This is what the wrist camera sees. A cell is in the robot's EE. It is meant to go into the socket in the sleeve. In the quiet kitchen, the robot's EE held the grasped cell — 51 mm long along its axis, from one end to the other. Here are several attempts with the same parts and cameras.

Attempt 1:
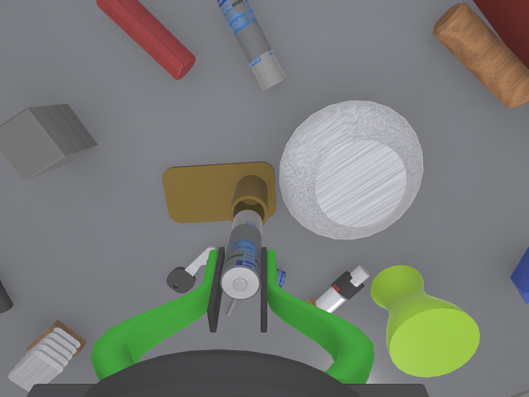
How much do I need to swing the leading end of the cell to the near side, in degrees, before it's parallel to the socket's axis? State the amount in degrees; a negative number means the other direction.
0

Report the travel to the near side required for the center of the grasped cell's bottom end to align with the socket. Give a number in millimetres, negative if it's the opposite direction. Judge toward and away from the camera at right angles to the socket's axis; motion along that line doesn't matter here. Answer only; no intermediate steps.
0.0
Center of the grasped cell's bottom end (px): (247, 222)
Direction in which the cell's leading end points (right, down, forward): [0.00, -0.35, 0.94]

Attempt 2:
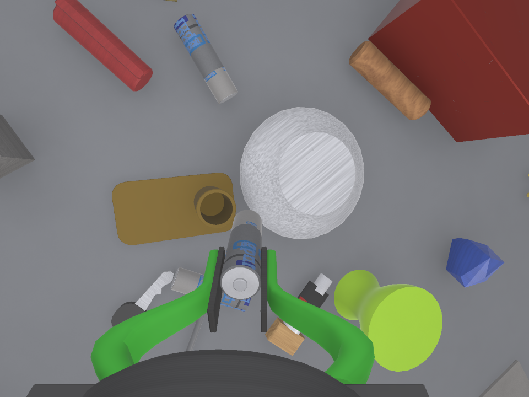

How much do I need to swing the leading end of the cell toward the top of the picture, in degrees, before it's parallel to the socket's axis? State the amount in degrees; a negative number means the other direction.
-16

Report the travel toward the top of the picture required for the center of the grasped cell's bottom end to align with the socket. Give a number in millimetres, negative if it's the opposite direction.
6.1
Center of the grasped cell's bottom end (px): (247, 222)
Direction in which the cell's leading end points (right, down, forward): [0.00, -0.35, 0.94]
